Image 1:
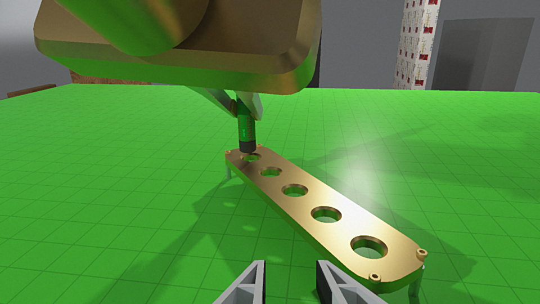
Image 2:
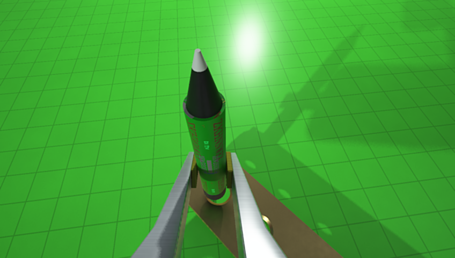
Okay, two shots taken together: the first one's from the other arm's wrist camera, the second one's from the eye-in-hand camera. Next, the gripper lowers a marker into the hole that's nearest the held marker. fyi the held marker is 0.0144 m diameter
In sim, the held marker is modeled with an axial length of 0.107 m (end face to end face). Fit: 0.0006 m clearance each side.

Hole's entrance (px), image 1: (251, 156)
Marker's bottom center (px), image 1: (247, 150)
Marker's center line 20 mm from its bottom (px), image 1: (246, 128)
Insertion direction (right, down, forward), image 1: [0.01, 0.93, 0.38]
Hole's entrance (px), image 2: (218, 190)
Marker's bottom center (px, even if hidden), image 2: (214, 189)
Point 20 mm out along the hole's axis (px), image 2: (218, 179)
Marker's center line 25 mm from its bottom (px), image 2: (212, 173)
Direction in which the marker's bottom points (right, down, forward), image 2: [0.01, 0.58, 0.82]
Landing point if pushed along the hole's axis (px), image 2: (215, 192)
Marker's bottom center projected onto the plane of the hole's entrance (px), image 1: (248, 156)
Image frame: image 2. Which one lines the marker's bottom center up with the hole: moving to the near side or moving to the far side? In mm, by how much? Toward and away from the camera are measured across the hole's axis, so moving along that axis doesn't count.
Far side, 0.7 mm
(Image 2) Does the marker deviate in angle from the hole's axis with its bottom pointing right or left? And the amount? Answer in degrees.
Right, 1°
